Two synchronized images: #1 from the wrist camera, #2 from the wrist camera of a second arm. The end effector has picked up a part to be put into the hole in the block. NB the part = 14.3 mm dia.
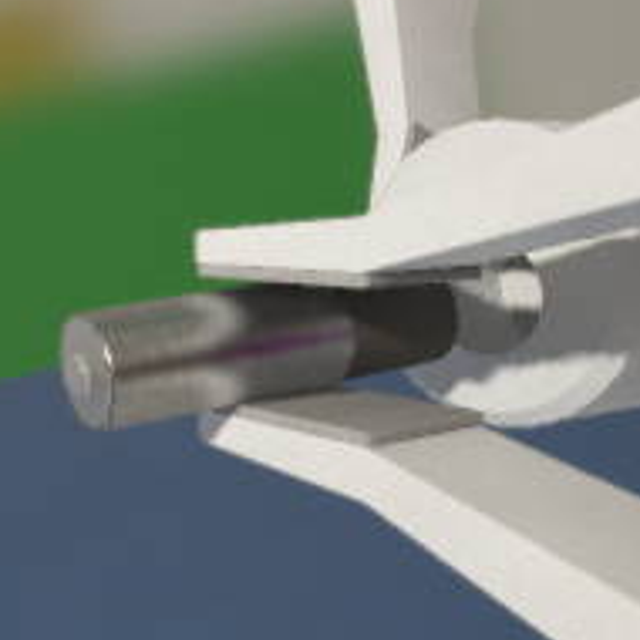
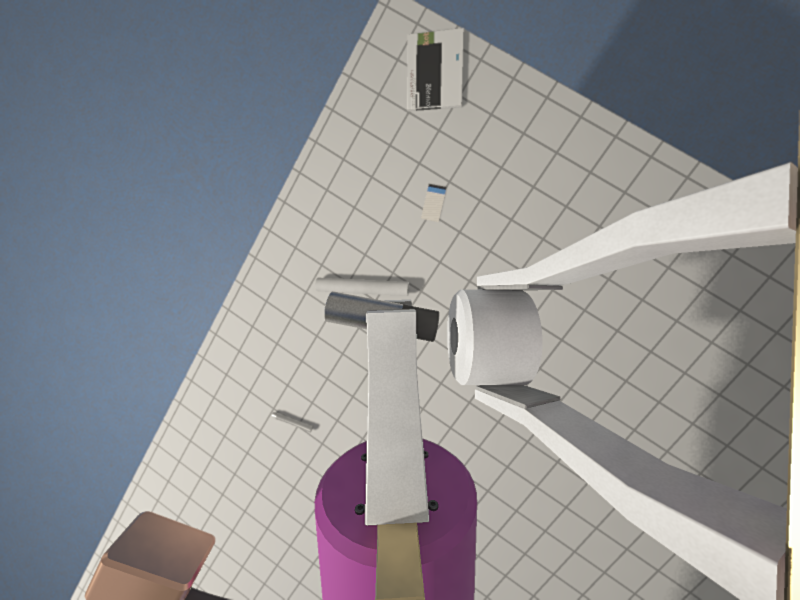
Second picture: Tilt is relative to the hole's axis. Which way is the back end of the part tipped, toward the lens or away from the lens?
Away from the lens

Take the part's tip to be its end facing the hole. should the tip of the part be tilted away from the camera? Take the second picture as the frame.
yes
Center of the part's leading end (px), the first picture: (419, 309)
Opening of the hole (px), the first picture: (482, 293)
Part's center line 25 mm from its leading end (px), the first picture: (262, 339)
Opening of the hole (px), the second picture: (454, 336)
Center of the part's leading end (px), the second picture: (436, 326)
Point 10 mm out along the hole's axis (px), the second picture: (432, 336)
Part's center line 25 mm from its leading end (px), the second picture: (382, 316)
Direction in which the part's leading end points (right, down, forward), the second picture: [0.98, 0.18, -0.03]
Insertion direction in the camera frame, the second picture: [1.00, 0.01, 0.04]
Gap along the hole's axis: 8 mm
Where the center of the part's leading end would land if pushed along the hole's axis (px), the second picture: (453, 326)
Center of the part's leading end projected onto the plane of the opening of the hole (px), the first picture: (457, 305)
